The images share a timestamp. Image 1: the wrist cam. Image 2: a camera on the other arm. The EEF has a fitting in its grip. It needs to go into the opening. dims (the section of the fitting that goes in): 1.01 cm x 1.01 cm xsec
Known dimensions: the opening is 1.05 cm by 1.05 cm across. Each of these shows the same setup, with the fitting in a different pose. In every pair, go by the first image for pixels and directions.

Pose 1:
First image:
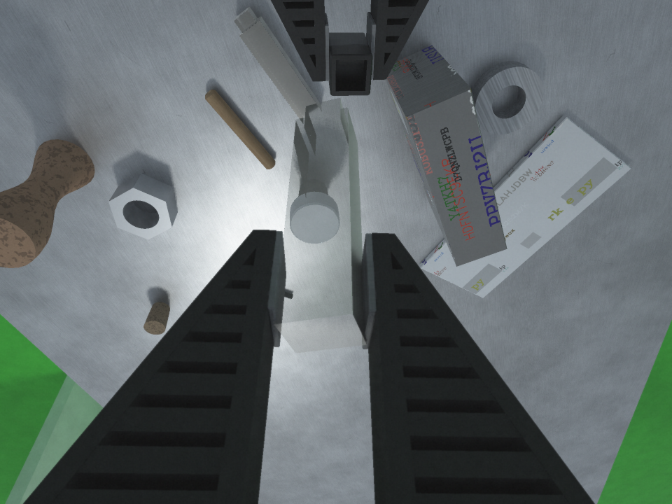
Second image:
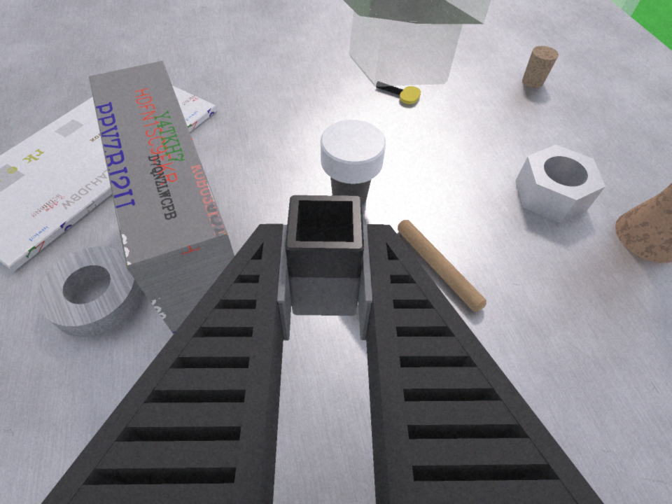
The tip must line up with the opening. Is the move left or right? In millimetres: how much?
Right, 9.2 mm
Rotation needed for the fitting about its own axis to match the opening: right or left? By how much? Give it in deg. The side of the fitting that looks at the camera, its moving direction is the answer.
Right, 16°
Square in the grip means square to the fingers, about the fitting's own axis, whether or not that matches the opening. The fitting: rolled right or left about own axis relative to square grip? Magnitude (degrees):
Left, 17°
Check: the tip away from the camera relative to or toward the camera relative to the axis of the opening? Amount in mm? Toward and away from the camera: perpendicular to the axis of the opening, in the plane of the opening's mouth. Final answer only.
Toward, 1.7 mm
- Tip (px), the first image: (327, 116)

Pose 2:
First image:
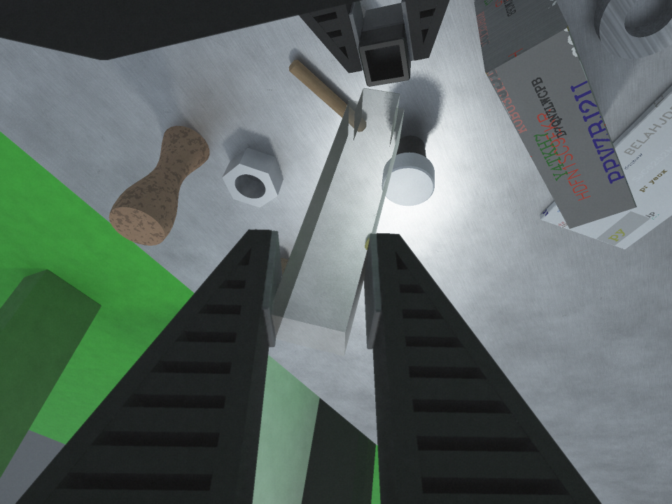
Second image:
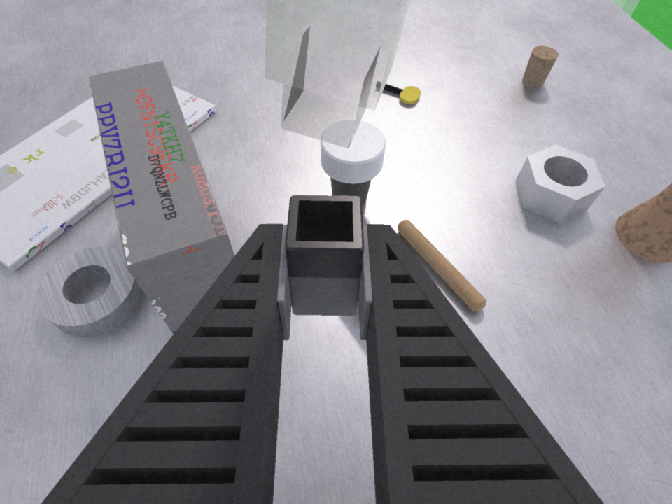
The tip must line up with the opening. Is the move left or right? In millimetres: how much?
Left, 0.1 mm
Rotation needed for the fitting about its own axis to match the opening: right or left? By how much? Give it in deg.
Left, 15°
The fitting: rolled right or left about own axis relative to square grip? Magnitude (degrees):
Left, 2°
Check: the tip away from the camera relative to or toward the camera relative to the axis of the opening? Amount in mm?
Toward, 0.1 mm
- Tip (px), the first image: (380, 105)
